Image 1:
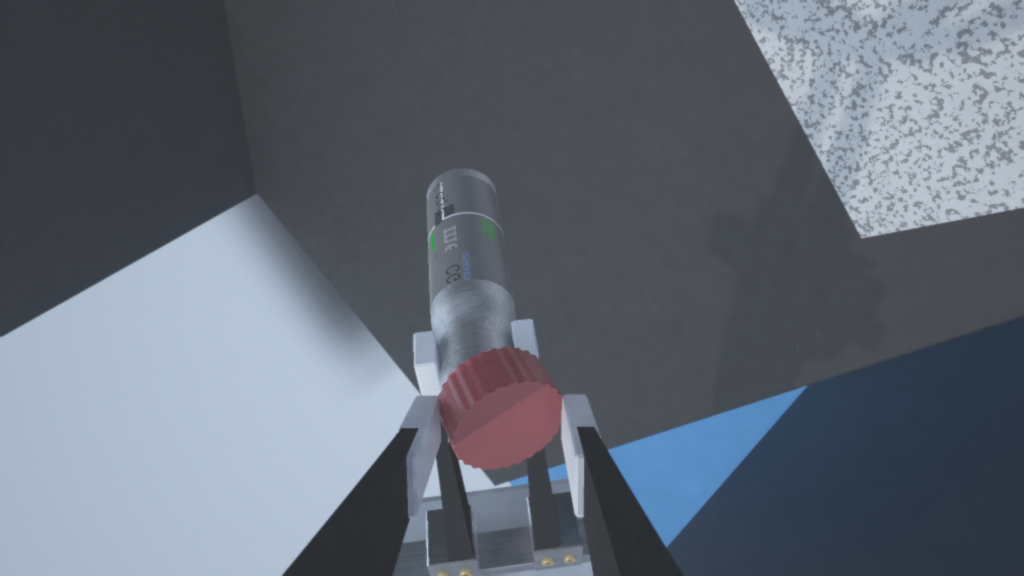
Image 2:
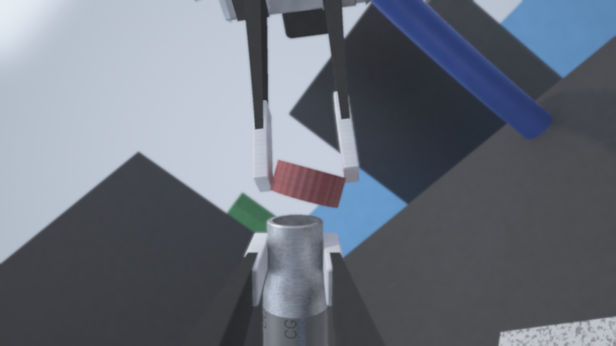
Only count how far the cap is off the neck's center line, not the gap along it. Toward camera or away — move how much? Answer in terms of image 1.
10 mm away from the camera.

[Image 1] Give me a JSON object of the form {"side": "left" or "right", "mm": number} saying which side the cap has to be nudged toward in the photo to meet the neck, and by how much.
{"side": "left", "mm": 3}

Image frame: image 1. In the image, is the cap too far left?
No

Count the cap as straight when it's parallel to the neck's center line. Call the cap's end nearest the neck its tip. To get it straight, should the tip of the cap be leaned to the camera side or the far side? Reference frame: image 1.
Lean it 6° to the camera side.

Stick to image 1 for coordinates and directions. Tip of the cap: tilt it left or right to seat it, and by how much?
Right by 15°
